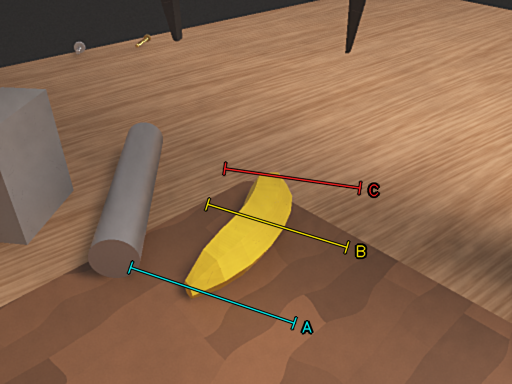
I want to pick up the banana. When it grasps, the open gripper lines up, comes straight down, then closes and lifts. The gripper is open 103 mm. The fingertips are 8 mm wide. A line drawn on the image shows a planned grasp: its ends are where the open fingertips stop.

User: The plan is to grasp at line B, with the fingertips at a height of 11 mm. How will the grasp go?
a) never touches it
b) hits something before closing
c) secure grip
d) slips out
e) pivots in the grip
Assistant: c
